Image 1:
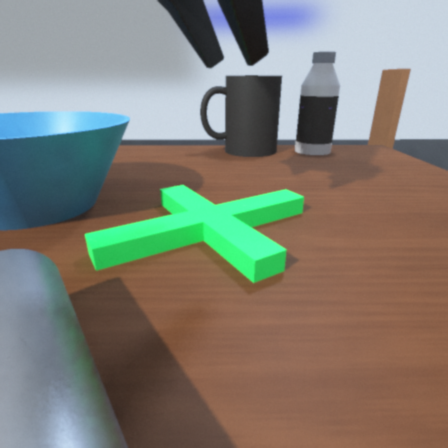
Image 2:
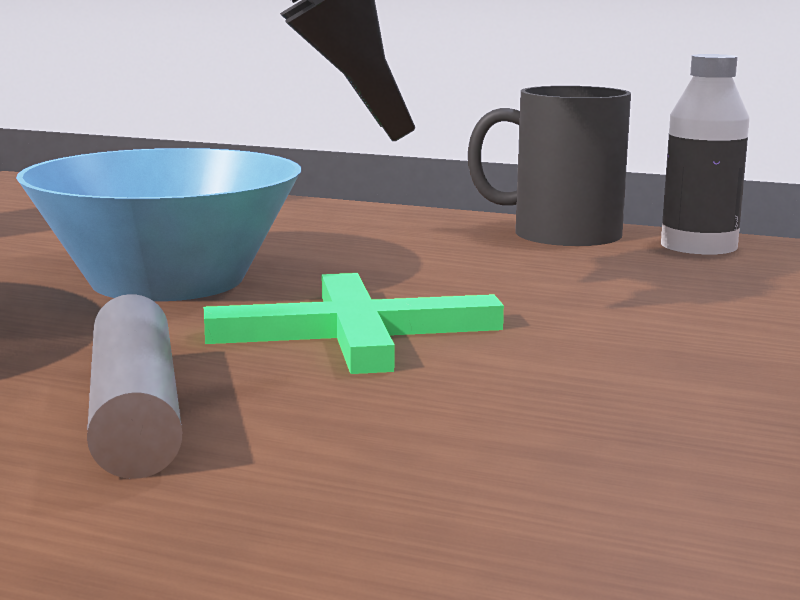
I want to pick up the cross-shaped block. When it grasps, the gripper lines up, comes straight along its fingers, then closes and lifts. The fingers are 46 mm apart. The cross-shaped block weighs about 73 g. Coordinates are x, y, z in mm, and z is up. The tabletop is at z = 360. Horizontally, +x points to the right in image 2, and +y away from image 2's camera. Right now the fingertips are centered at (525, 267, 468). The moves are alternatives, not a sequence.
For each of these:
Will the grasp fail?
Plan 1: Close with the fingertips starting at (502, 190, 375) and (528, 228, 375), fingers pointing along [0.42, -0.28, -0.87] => Yes
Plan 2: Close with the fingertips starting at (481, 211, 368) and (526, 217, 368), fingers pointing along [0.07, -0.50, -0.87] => No
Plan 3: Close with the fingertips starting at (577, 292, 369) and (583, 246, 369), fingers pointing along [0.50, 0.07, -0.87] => No
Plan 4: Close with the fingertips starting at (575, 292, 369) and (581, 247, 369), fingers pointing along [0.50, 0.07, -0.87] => No
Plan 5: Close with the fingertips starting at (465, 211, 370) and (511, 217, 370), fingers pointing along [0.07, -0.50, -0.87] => Yes
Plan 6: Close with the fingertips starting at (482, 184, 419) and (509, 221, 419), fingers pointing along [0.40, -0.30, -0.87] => Yes
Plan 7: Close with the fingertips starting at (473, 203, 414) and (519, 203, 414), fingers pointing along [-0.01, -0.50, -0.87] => Yes
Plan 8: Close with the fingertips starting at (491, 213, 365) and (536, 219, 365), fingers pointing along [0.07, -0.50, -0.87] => No
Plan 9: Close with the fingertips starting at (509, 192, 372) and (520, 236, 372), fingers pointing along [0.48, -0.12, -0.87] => Yes
